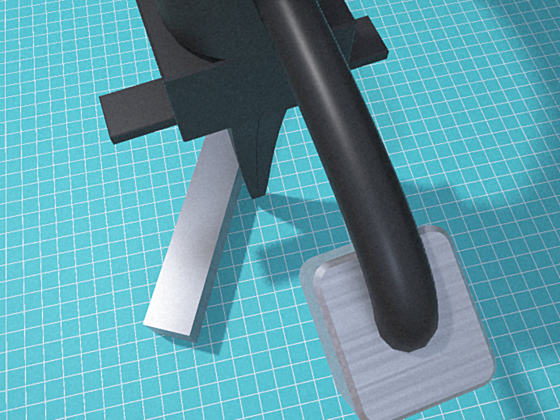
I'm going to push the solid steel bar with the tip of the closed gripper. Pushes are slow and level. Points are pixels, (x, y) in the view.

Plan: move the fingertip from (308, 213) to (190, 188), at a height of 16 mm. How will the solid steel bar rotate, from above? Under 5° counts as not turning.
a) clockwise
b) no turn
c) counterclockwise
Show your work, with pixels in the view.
In the view, it goes mostly left.
The center of mass is at (203, 229).
The push's line passes above the center of mass.
Pushing left, above the center of mass, turns it counterclockwise.
Answer: c
